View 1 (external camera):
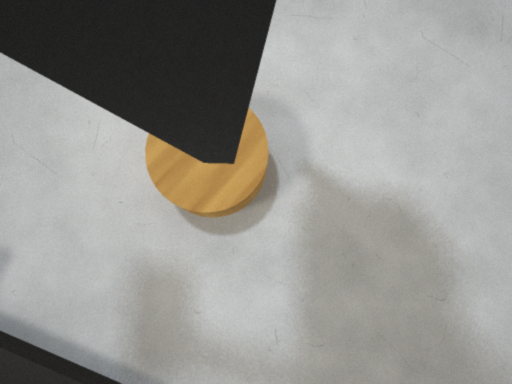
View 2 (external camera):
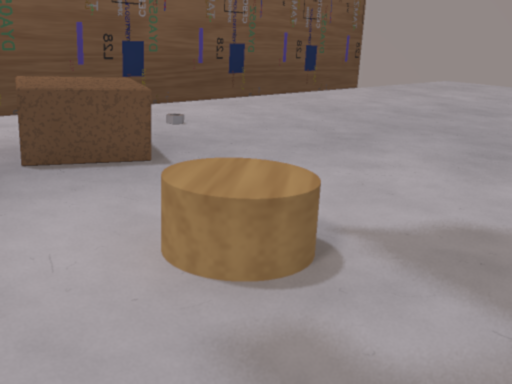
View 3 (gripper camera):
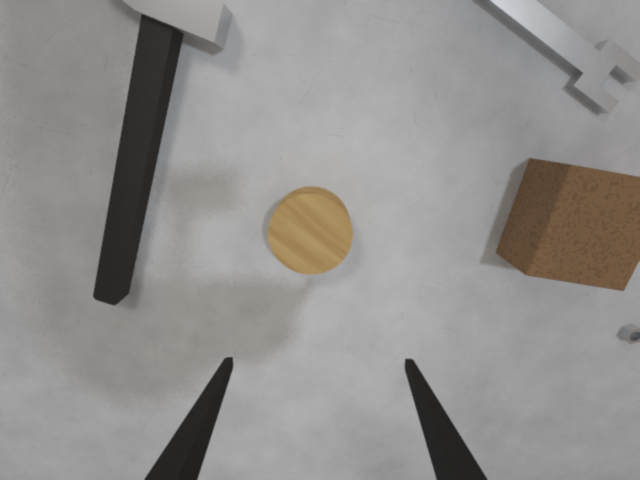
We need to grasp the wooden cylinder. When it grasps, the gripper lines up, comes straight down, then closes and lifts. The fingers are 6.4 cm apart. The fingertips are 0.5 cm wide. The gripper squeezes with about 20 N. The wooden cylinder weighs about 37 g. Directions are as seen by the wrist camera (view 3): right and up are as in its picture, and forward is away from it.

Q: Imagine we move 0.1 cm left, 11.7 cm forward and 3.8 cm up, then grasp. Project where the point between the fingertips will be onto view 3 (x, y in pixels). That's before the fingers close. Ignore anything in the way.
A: (317, 250)

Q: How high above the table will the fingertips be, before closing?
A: 0.5 cm

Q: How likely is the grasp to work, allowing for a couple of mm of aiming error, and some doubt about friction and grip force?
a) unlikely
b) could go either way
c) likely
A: b

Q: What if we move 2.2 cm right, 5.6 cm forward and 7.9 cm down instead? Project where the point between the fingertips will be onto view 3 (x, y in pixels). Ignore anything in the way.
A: (360, 472)
